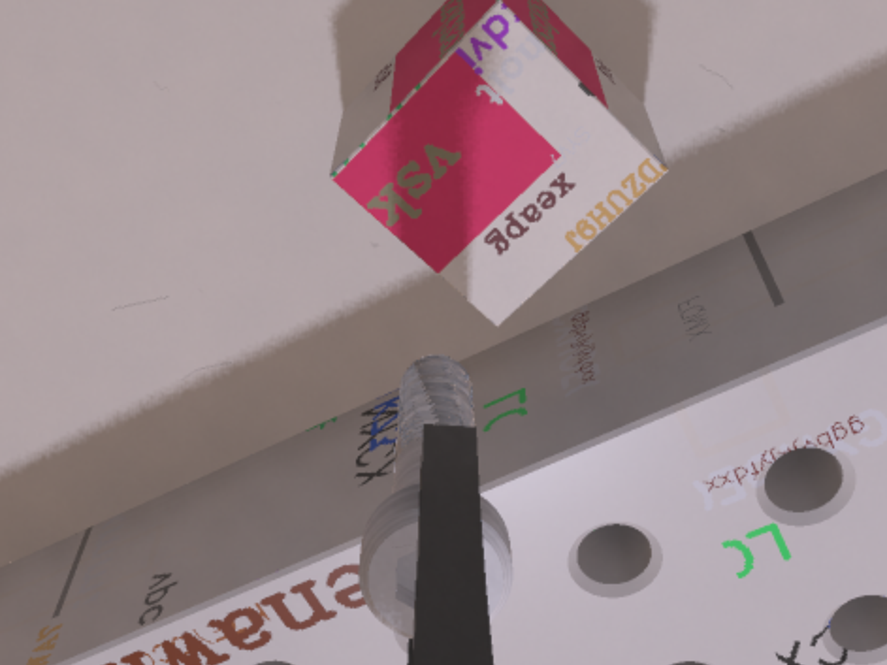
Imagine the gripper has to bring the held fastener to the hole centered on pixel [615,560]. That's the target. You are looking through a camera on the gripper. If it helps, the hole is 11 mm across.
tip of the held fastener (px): [435, 387]
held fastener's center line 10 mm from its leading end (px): [435, 415]
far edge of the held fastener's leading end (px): [439, 420]
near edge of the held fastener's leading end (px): [431, 354]
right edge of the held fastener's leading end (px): [471, 384]
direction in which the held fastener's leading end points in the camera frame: [0.02, -0.42, 0.91]
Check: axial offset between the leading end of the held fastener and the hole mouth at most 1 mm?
yes
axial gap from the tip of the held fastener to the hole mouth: 1 mm
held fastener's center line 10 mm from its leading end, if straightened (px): [435, 425]
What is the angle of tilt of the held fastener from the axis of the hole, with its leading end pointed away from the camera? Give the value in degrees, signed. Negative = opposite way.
+8
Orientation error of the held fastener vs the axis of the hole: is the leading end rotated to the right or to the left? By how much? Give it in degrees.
left, 1°
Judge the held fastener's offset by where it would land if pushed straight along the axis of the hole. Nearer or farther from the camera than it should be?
nearer
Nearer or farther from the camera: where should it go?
farther
